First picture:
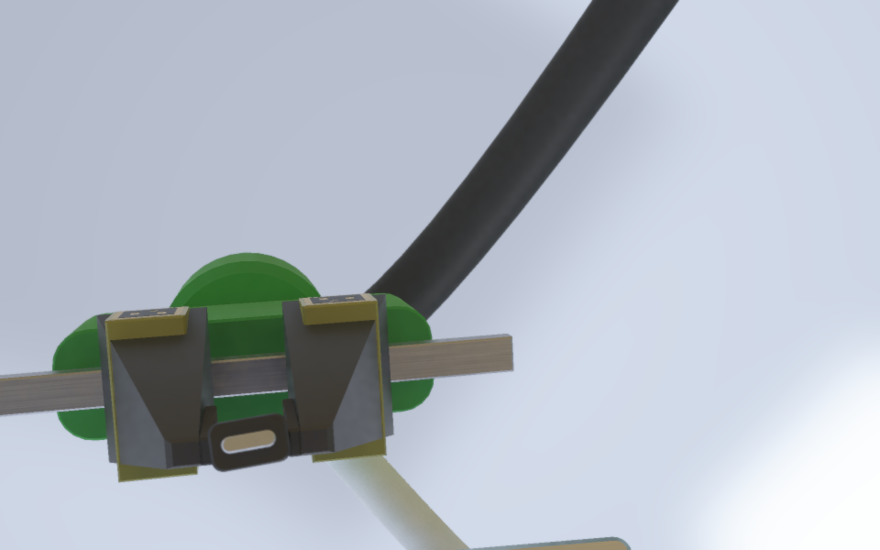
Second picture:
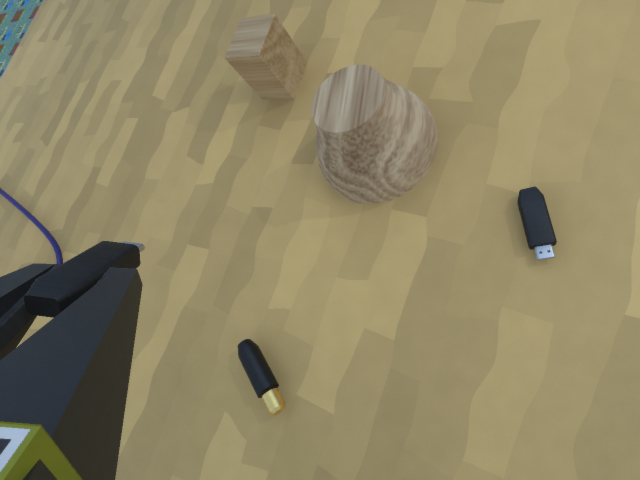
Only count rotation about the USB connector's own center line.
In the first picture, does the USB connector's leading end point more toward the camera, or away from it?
toward
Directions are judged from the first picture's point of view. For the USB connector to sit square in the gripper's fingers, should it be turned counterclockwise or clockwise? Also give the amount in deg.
5° clockwise
